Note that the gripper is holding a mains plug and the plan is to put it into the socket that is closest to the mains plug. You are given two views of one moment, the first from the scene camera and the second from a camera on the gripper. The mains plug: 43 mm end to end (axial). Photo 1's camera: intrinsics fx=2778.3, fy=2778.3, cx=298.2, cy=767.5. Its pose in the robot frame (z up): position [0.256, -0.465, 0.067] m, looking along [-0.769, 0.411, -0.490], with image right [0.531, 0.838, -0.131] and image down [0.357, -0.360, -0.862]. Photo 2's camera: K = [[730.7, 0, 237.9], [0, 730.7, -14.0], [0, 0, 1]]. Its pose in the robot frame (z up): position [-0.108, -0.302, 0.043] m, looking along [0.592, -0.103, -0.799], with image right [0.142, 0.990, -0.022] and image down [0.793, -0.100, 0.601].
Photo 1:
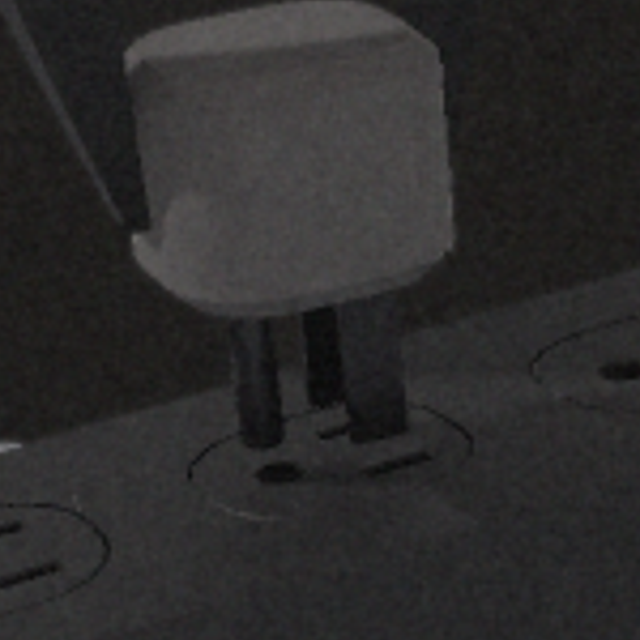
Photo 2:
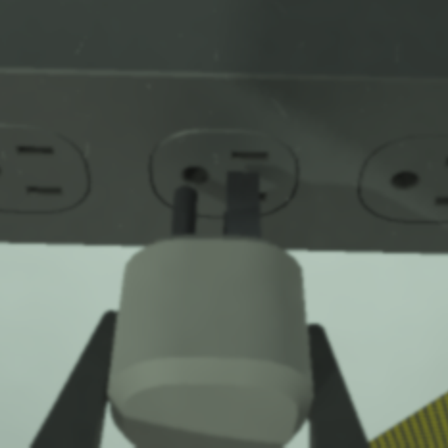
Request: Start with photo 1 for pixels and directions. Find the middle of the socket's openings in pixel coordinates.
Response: (330, 458)

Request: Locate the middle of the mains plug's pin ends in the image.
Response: (313, 430)

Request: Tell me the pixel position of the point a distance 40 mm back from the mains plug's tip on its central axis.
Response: (273, 67)

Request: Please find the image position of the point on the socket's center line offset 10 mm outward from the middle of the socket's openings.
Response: (318, 373)

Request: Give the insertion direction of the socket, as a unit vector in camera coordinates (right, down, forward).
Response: [0.13, 0.86, 0.49]

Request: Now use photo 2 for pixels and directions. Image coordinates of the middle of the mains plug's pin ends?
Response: (215, 192)

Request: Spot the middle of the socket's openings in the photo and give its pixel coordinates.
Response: (223, 176)

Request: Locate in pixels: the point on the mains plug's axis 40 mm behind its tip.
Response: (210, 403)

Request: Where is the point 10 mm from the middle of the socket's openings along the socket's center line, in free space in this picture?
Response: (221, 218)

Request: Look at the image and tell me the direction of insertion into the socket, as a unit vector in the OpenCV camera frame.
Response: [0.02, -0.60, 0.80]

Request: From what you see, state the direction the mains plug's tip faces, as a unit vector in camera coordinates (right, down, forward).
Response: [0.00, -0.60, 0.80]

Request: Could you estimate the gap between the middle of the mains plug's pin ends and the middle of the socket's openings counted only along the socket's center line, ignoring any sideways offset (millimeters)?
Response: 3.8 mm

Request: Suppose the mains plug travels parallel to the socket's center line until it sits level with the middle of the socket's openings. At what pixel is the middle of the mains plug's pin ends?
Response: (216, 177)

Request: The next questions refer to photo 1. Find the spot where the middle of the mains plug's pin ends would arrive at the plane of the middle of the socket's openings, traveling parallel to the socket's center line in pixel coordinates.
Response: (318, 462)

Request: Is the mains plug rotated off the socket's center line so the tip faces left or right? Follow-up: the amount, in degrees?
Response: left, 1°

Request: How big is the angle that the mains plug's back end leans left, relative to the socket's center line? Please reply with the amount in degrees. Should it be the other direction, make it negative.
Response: -1

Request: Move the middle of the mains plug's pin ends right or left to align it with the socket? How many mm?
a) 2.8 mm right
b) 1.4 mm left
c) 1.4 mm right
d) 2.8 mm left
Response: c

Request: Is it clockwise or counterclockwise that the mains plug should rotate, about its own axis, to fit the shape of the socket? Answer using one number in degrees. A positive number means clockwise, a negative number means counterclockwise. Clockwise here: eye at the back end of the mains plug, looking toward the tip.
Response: -3
